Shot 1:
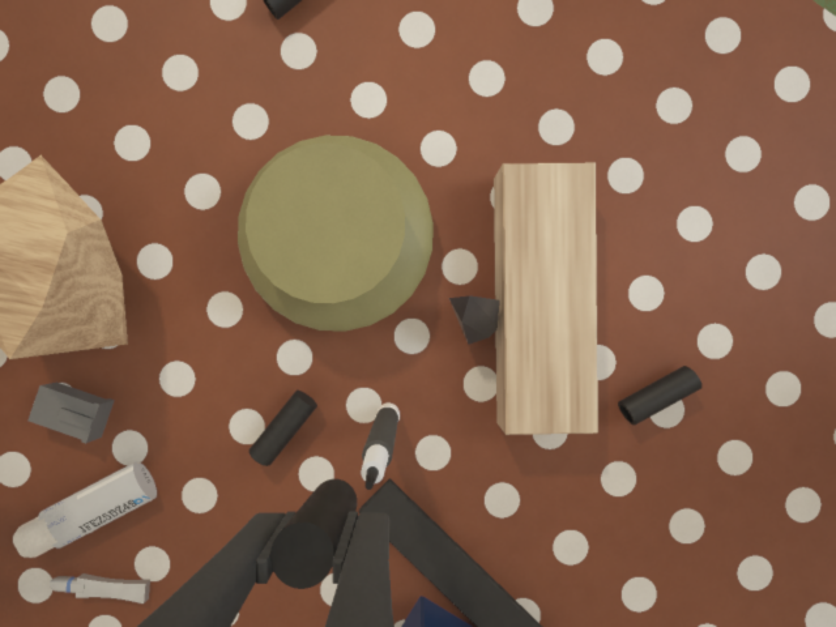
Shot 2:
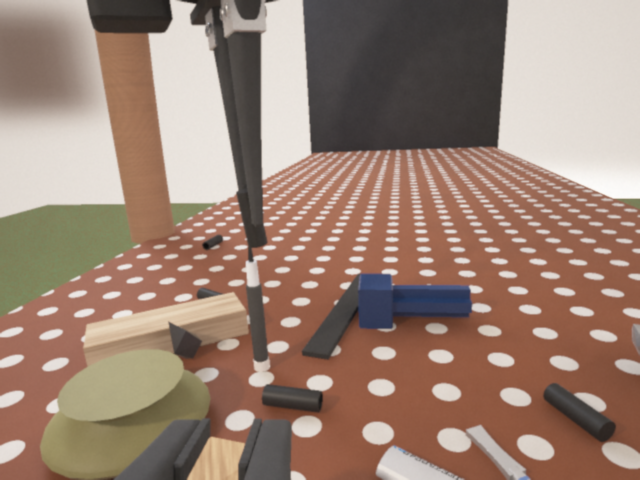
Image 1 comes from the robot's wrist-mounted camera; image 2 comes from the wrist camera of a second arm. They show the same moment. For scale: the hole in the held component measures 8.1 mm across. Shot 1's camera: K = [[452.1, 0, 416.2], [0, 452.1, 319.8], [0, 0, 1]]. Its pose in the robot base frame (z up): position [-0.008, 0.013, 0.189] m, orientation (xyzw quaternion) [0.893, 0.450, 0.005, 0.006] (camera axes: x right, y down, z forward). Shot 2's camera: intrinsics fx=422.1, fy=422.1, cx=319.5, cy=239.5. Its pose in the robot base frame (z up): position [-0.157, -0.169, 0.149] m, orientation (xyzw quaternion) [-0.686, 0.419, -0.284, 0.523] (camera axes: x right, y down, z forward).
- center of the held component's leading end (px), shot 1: [334, 501]
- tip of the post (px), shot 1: [369, 485]
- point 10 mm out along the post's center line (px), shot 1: [364, 503]
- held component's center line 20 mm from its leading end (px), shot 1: [315, 532]
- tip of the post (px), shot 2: [249, 246]
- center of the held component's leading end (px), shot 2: [258, 244]
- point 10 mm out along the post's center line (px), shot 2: [247, 229]
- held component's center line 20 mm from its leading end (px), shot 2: [250, 209]
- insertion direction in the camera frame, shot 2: [0.05, 0.96, 0.29]
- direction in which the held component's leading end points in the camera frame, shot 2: [0.15, 0.93, 0.34]
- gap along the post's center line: 2.6 mm
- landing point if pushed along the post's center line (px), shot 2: [258, 249]
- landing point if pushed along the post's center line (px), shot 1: [336, 497]
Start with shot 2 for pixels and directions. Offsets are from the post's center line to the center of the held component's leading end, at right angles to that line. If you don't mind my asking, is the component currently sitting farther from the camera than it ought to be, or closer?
closer
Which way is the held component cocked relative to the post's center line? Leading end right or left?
right
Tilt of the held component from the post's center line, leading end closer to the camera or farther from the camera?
farther
